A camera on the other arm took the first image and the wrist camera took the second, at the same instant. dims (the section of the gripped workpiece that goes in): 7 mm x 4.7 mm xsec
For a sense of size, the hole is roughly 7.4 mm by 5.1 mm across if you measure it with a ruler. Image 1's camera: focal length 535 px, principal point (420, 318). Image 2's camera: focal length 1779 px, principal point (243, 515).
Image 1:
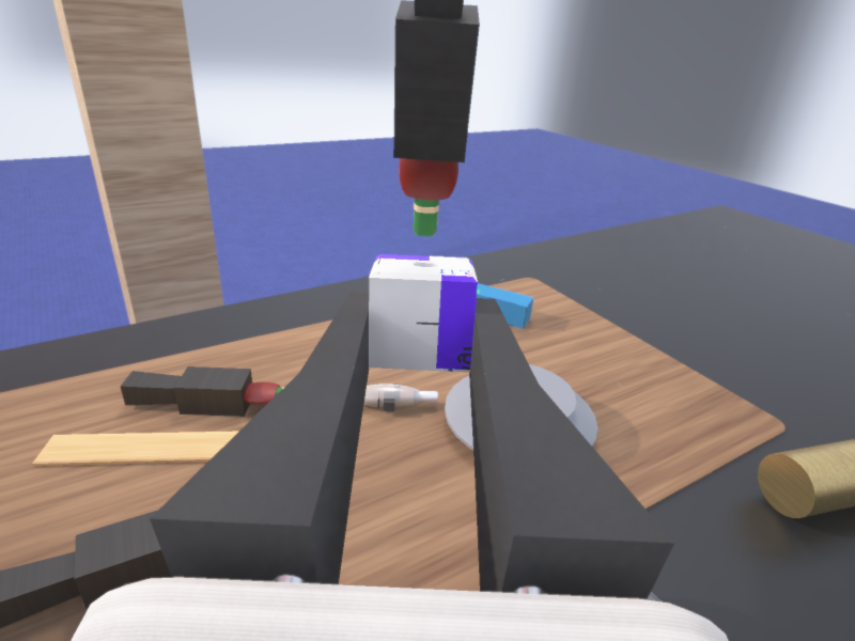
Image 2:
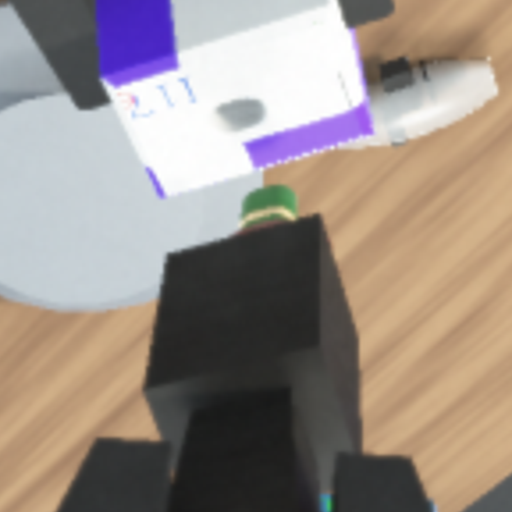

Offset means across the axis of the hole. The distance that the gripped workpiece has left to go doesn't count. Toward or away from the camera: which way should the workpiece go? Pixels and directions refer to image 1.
Toward the camera

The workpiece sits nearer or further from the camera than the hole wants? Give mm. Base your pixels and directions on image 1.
Further, 8.0 mm.

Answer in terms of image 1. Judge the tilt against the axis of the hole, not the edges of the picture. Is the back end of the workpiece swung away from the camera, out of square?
No

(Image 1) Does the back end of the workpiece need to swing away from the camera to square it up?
Yes

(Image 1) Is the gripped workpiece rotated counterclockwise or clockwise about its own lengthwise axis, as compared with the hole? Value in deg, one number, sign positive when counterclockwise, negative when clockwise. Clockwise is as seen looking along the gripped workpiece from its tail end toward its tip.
-1

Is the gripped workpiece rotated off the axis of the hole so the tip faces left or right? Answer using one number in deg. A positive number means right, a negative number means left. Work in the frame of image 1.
-1

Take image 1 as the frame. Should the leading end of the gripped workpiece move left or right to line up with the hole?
right
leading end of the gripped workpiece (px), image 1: (424, 232)
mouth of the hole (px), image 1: (426, 264)
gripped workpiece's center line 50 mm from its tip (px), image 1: (436, 50)
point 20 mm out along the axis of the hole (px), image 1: (430, 193)
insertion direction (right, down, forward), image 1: [-0.04, 0.93, 0.36]
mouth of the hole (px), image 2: (237, 117)
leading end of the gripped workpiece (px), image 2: (269, 201)
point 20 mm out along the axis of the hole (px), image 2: (253, 231)
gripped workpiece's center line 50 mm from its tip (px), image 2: (257, 397)
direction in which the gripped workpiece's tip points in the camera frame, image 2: [0.04, -0.54, 0.84]
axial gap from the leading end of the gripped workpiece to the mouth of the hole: 7.5 mm
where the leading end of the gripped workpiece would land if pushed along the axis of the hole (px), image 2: (263, 160)
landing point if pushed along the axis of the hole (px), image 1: (423, 257)

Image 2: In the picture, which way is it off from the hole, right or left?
right

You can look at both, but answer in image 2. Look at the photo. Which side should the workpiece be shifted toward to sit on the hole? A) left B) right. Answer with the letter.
A
